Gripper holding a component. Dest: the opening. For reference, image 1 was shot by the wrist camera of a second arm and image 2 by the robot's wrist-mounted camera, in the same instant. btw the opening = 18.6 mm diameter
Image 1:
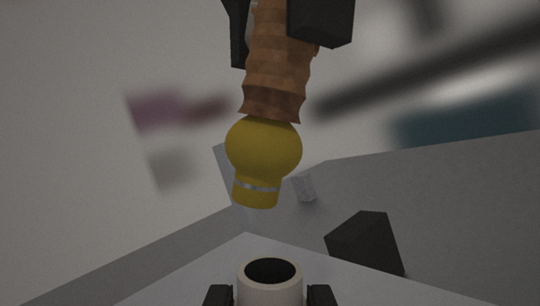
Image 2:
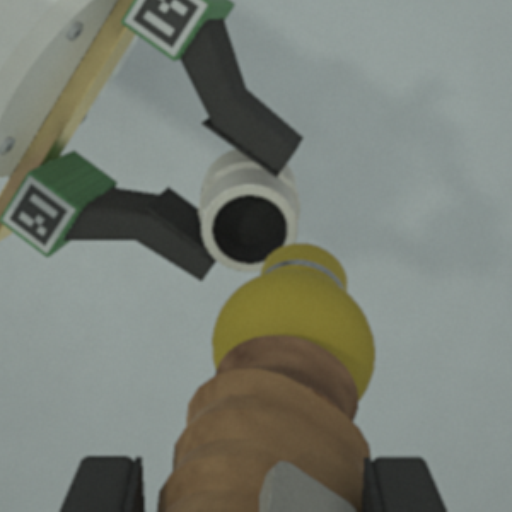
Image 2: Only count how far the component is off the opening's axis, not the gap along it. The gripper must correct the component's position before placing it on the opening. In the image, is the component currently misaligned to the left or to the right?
To the right
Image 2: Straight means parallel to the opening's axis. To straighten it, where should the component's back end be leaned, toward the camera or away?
It should be leaned toward the camera.
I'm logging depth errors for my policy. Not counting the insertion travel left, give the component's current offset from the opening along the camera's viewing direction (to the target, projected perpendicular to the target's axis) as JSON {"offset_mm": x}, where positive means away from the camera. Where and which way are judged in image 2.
{"offset_mm": 1}
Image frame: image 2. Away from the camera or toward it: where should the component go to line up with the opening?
Toward it
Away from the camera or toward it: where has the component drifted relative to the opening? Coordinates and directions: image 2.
Away from it
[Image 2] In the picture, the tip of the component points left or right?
right
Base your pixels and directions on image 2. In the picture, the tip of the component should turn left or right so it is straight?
left
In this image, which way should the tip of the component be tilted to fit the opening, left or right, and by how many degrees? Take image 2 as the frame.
Left, 11 degrees
